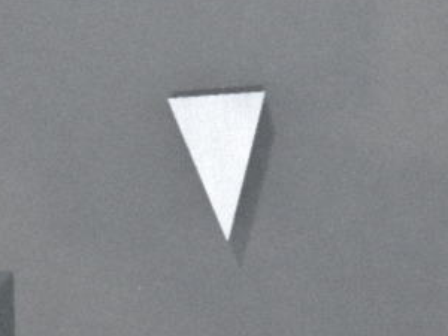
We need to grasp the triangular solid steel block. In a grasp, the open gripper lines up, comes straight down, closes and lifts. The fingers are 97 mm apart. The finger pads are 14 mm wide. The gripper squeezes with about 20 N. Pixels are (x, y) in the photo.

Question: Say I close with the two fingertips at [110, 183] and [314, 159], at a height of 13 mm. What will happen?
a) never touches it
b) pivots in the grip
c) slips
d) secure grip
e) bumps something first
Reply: d
